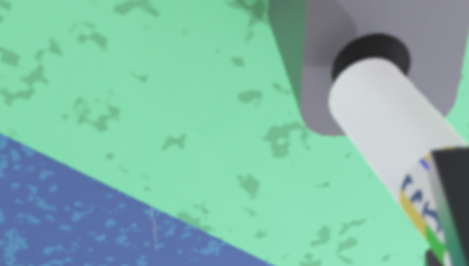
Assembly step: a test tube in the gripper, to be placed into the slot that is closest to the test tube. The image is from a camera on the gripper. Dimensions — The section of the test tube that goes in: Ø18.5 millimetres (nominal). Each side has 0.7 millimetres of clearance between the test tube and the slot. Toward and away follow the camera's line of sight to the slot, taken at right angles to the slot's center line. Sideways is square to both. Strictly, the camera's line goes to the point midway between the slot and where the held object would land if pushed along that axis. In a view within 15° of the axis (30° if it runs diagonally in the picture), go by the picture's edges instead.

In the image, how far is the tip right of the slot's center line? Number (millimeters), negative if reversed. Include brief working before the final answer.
Tip at (364, 91), slot at (371, 68)
Gap along the axis ≈ 7.4 mm
Pushed straight in, it lands at (356, 74)
Its miss has a component of 16.3 px left
Scale that way ≈ 4.18 px/mm
Offset = 16.3 / 4.18 = 3.9 mm
Final answer: -3.9
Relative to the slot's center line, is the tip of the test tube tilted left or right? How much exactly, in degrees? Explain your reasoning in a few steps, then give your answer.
Tip at (364, 91)
30 mm back along its center line: (424, 164)
If it were straight, that would be at (401, 172)
The difference has a component of 24.6 px right
At about 4.9 px/mm, that's 24.6 / 4.9 = 5.0 mm
Its tail end leans asin(5.0 / 30) = 10° that way, so its tip points left
Final answer: left, 10°
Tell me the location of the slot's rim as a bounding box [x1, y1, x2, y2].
[331, 32, 411, 101]
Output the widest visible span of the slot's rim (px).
83 px
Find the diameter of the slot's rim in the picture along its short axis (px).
65 px
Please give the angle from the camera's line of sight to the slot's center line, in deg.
37°
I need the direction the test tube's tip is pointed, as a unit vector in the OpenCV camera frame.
[-0.28, -0.52, 0.81]
